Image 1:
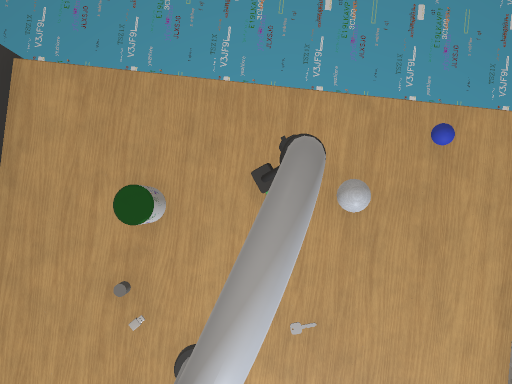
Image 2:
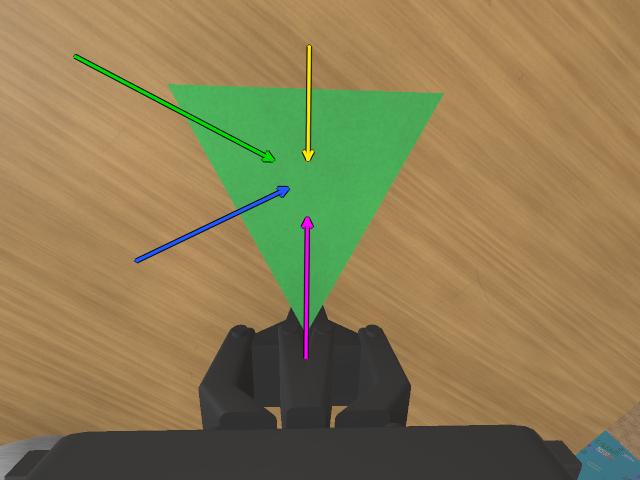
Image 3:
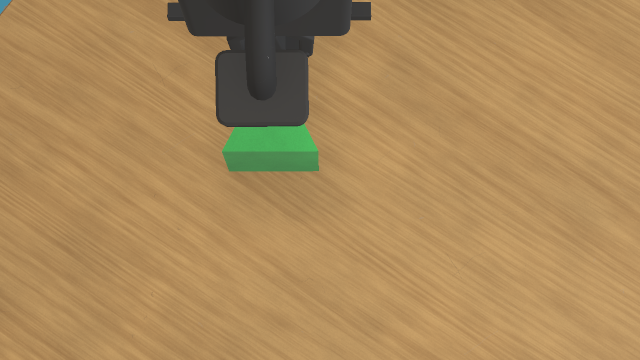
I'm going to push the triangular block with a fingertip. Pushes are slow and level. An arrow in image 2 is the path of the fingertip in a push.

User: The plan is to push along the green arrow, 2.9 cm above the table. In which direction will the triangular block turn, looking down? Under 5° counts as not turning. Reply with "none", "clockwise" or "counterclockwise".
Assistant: clockwise
